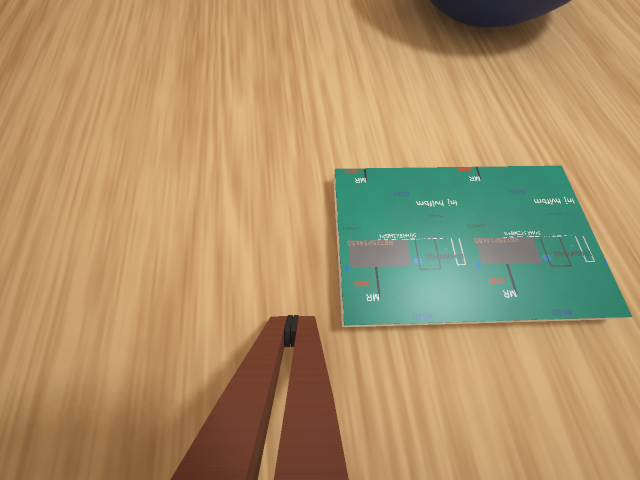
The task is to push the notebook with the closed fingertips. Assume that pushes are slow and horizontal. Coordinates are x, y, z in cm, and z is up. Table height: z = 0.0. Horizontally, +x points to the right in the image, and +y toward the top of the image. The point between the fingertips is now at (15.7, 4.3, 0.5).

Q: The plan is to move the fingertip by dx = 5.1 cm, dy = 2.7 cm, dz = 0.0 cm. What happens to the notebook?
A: It slides along with almost no turn.
